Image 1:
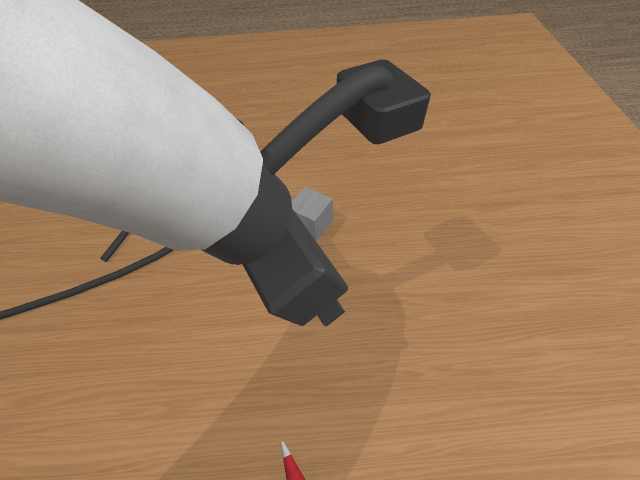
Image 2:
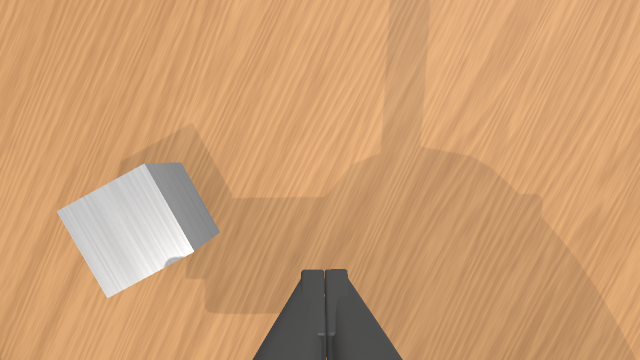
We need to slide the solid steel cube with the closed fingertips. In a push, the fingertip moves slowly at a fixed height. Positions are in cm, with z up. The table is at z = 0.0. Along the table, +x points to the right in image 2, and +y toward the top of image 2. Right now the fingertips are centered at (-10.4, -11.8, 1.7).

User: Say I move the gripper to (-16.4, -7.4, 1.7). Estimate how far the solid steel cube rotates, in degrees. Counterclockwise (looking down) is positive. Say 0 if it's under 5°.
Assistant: 57
